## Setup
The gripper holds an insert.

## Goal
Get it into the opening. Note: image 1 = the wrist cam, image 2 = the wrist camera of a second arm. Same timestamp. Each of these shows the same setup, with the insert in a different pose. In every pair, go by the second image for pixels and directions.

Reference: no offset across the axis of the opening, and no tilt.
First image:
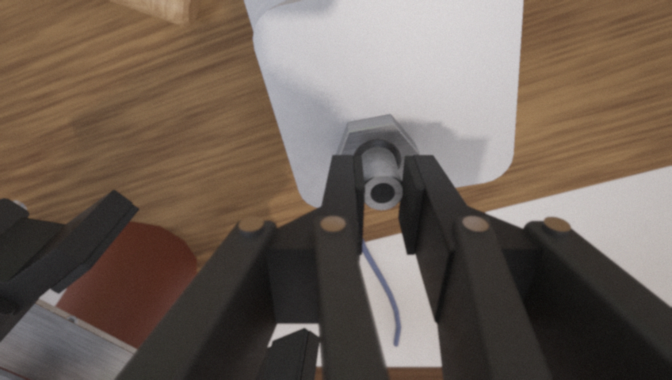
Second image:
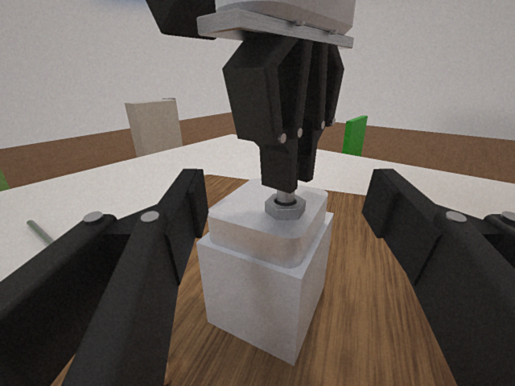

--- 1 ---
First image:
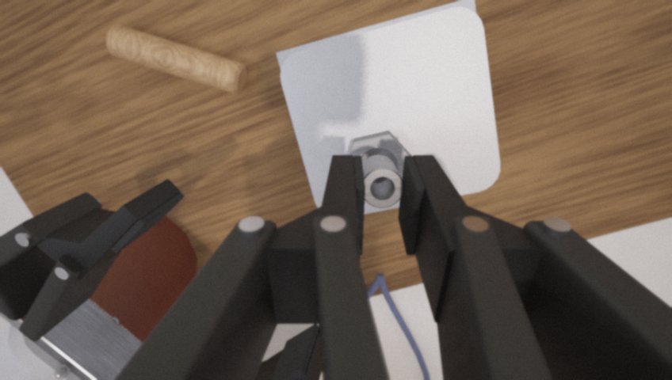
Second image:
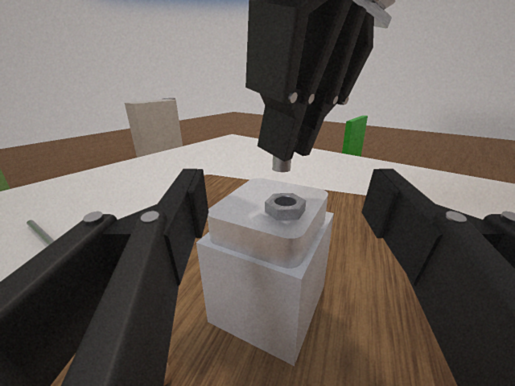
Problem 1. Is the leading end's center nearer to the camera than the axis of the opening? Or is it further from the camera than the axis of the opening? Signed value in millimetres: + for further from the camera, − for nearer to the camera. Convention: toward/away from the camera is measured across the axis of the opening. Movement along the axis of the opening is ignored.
2.0

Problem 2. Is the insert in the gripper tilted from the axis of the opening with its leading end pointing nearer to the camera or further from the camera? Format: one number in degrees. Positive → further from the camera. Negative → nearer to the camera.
-4

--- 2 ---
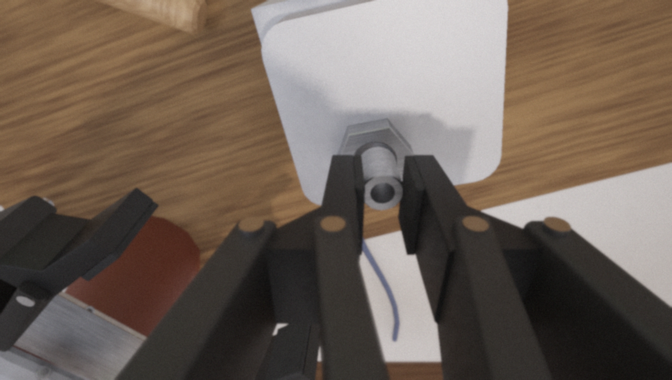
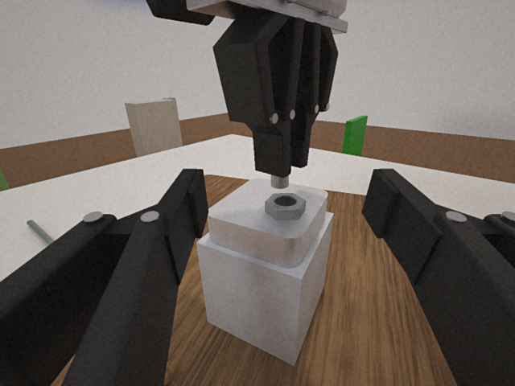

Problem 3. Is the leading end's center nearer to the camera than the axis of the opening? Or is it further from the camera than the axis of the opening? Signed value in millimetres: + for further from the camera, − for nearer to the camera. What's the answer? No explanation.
2.3

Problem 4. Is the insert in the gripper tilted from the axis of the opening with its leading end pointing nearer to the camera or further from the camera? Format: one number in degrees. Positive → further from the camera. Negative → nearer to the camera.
0

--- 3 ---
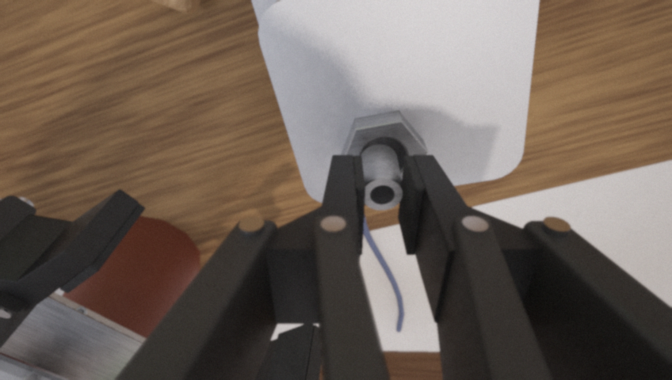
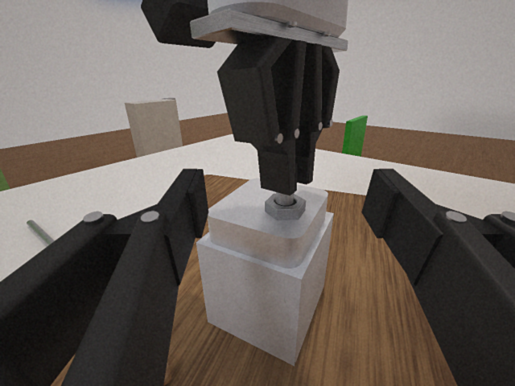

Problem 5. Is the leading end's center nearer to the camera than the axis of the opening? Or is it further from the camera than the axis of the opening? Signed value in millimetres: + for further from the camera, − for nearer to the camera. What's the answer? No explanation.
-1.5

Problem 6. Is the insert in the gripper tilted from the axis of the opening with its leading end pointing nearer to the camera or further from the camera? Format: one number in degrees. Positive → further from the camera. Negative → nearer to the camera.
2

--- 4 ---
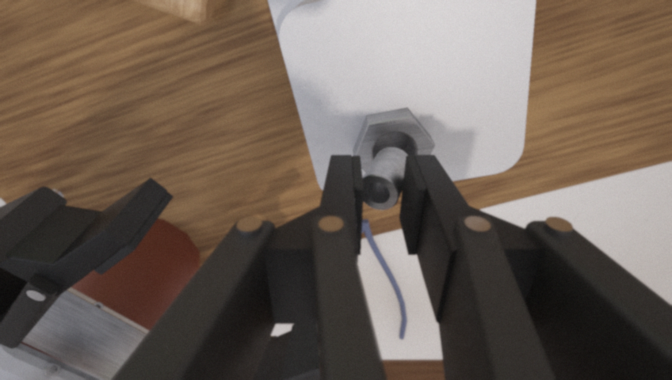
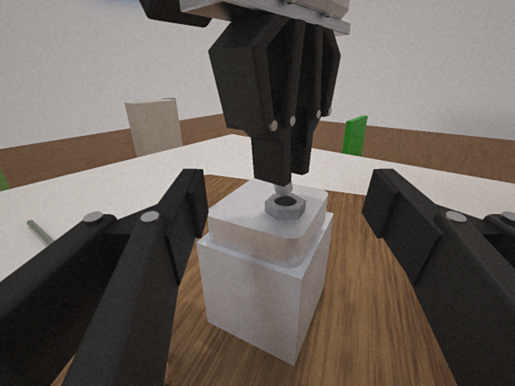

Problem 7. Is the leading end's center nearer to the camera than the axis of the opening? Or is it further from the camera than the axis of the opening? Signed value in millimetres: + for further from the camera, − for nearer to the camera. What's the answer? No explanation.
-1.0

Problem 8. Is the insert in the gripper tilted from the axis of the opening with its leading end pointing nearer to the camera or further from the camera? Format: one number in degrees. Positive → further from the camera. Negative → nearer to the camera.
19
